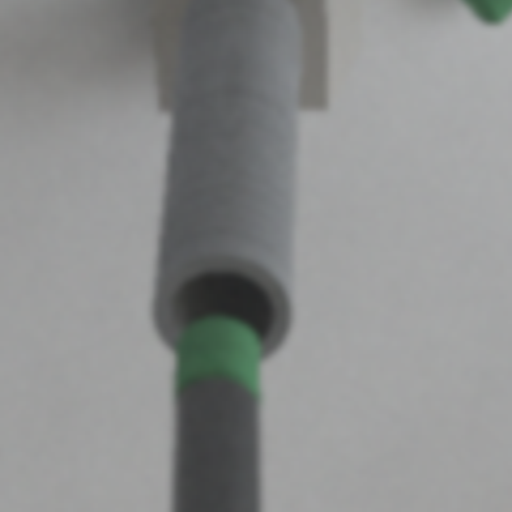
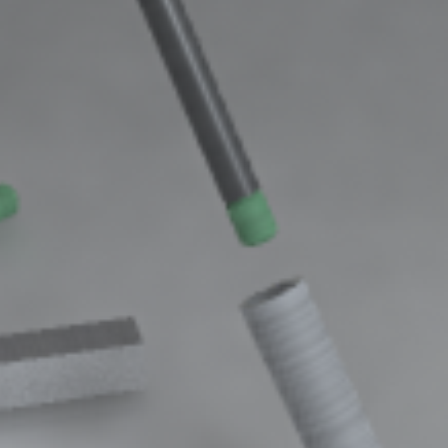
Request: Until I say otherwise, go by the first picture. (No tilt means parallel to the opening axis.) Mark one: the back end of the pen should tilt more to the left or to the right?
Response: left

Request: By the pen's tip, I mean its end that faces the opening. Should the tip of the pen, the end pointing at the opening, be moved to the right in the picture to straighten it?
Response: Yes

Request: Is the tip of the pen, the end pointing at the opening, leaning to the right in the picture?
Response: No

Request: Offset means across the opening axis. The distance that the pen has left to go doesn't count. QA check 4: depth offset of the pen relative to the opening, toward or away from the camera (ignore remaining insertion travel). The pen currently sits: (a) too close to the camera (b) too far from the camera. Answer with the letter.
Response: a
